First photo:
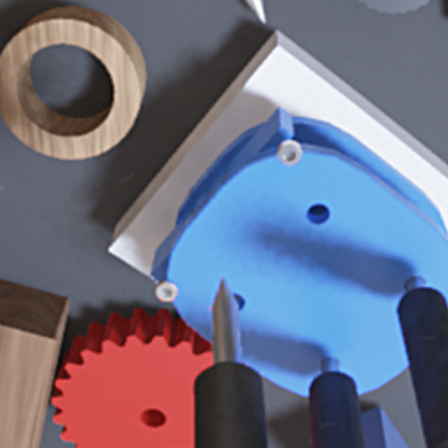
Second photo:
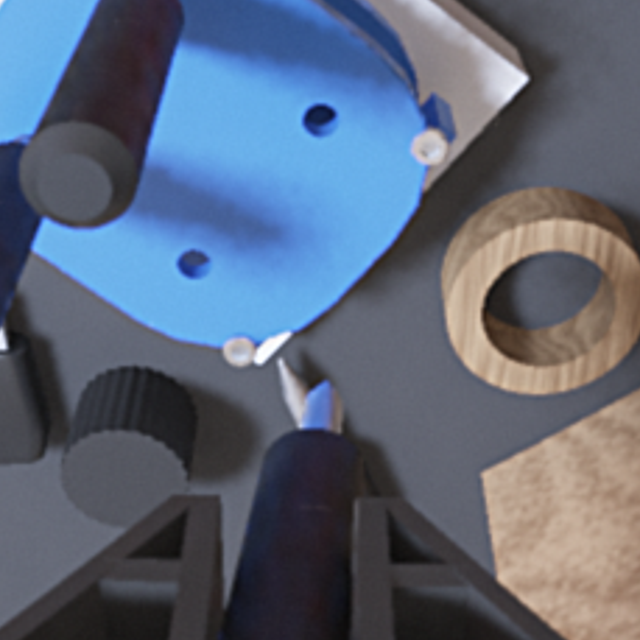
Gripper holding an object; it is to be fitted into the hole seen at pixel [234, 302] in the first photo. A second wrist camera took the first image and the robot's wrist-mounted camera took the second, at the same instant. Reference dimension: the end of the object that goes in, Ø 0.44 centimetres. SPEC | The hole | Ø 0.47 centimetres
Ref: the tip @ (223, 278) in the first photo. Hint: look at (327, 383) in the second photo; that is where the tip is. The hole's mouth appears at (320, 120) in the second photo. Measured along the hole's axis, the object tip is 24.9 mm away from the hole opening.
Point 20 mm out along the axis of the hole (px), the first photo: (231, 363)
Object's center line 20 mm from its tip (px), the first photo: (227, 371)
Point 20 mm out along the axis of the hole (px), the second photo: (320, 193)
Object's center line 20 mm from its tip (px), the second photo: (314, 462)
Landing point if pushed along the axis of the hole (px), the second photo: (326, 273)
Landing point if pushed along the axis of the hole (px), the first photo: (227, 208)
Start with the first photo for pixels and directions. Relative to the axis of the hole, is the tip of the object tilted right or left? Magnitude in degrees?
4° left
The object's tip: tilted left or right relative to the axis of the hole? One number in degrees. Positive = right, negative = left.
-4
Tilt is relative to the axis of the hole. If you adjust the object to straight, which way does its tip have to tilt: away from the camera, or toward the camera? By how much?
Away from the camera, 11 degrees
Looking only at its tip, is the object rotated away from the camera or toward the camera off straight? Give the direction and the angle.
Toward the camera, 11°
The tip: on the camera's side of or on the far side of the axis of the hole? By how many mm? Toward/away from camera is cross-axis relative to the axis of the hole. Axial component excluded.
21.8 mm to the camera's side
